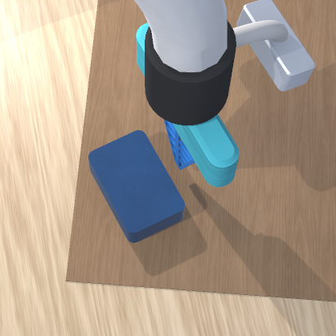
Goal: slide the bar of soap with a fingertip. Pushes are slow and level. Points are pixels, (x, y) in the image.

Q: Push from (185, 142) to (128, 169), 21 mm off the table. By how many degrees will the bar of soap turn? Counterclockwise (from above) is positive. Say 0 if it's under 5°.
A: 18
